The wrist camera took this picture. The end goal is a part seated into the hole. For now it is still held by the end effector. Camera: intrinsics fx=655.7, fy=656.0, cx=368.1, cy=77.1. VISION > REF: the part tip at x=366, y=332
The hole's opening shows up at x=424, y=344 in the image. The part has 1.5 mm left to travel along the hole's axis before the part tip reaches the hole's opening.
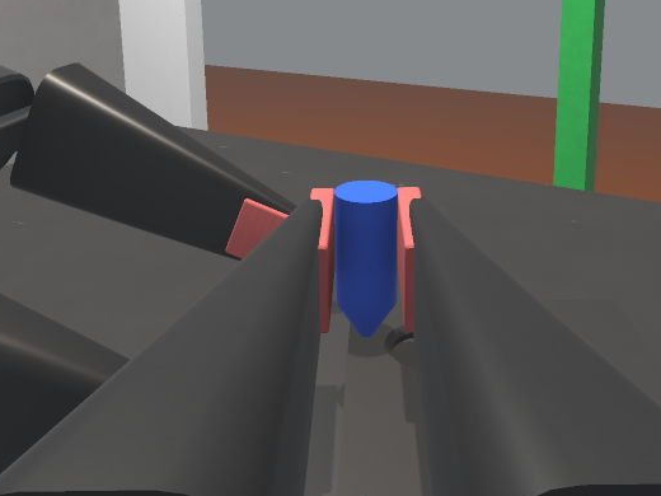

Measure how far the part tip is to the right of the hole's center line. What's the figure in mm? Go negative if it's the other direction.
-15.7
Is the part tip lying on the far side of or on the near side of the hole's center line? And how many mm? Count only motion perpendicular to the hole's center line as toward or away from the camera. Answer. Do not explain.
2.6 mm to the far side
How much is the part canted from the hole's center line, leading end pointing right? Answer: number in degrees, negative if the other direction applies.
0
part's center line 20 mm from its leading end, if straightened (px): x=365, y=265
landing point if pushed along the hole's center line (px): x=366, y=338
